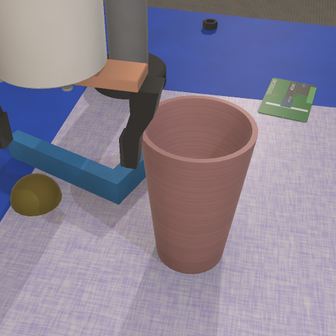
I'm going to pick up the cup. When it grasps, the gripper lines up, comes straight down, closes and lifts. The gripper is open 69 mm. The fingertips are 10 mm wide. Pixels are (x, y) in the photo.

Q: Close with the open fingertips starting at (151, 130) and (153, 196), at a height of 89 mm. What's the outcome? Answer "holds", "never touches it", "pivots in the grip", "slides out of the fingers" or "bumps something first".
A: slides out of the fingers
